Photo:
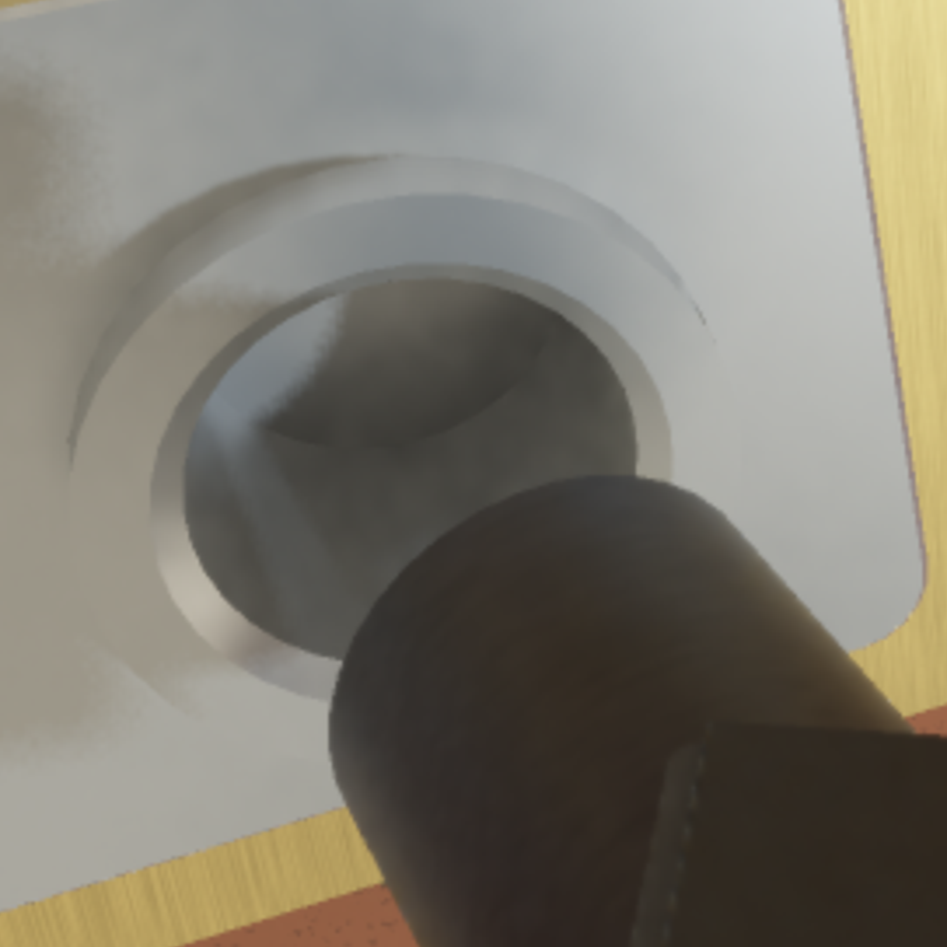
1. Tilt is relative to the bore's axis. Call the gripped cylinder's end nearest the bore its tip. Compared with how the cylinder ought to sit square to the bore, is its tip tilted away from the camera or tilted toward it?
Toward it
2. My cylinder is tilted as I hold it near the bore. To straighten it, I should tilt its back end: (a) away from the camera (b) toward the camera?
b
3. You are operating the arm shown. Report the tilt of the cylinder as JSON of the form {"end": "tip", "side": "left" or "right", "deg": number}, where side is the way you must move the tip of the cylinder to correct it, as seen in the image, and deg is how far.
{"end": "tip", "side": "right", "deg": 12}
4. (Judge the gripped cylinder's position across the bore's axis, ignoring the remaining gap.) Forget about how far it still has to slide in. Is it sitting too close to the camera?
No
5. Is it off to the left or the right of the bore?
right
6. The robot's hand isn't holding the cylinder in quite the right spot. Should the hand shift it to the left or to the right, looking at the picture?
It should shift it to the left.
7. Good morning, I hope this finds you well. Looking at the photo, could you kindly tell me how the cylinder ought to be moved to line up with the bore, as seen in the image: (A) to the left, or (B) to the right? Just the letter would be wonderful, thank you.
A
